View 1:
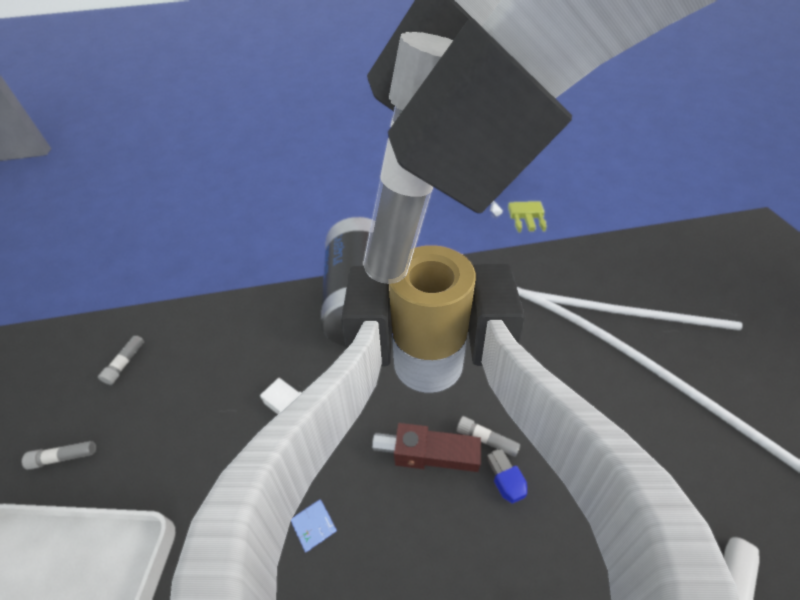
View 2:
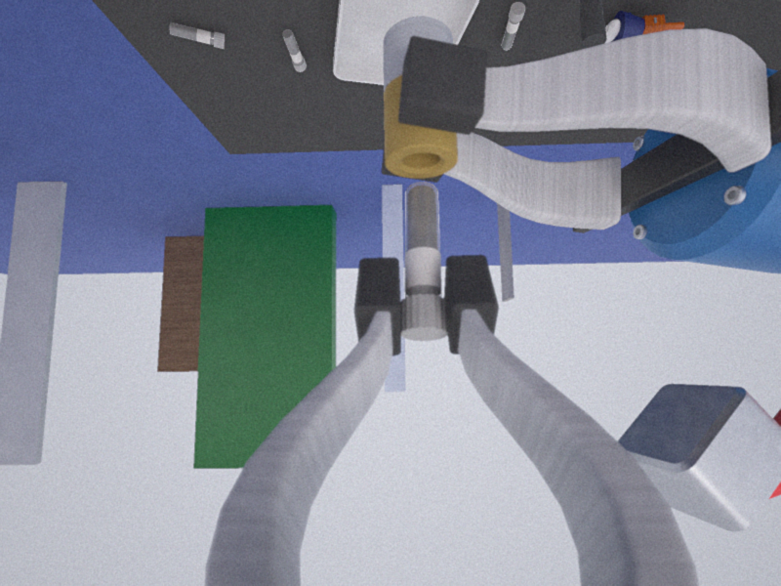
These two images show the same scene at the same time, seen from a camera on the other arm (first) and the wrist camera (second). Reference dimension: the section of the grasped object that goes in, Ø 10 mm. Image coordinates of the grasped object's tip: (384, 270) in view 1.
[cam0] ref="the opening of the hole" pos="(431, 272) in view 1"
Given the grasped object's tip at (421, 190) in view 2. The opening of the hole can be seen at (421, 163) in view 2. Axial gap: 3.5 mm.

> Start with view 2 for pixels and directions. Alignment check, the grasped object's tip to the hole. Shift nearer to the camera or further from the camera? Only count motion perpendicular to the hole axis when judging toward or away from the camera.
nearer
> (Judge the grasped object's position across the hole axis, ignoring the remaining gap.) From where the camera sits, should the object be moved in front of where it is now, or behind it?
in front
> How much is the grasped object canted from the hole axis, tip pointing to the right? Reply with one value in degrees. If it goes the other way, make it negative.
1
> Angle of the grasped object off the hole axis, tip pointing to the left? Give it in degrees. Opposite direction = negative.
-1
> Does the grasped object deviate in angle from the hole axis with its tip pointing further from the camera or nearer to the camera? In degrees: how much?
further, 14°
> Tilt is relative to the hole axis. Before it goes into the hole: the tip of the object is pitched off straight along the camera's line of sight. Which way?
Away from the lens
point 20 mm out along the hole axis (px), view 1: (434, 200)
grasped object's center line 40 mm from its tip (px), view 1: (431, 82)
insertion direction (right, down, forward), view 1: [0.03, 0.67, 0.74]
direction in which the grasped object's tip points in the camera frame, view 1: [-0.21, 0.70, 0.68]
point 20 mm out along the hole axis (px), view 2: (423, 233)
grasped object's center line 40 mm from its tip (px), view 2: (423, 315)
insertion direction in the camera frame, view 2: [-0.02, -0.99, 0.15]
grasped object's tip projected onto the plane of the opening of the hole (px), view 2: (421, 179)
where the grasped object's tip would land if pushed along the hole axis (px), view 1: (385, 281)
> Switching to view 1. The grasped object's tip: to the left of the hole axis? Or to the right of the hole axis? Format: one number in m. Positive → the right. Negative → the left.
-0.011
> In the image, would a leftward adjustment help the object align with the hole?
No
